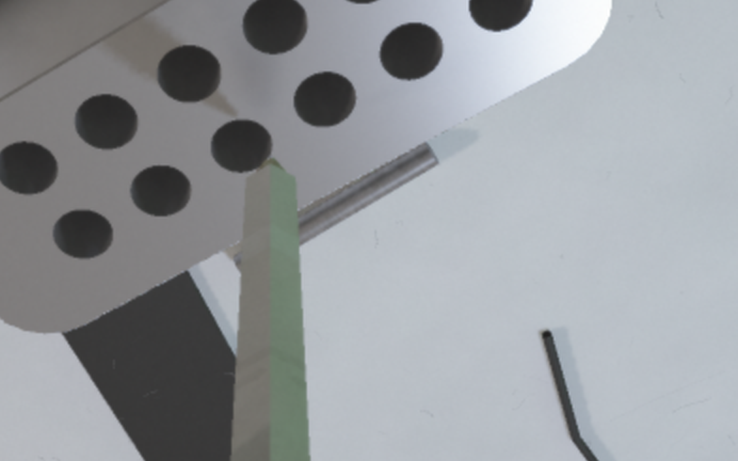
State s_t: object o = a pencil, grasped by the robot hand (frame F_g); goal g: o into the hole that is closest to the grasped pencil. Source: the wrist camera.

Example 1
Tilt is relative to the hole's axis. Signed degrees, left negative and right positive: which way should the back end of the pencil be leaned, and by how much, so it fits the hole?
+3.1°
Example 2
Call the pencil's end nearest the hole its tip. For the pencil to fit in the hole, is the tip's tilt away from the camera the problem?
Yes
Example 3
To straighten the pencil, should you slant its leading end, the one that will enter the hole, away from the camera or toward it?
toward
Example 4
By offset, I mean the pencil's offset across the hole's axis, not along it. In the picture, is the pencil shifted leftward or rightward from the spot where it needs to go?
It's shifted rightward.
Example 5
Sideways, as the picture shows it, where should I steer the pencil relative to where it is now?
Further left
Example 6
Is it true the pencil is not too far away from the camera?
Yes
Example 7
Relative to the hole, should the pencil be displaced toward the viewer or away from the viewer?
Away from the viewer
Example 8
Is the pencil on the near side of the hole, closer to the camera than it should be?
Yes
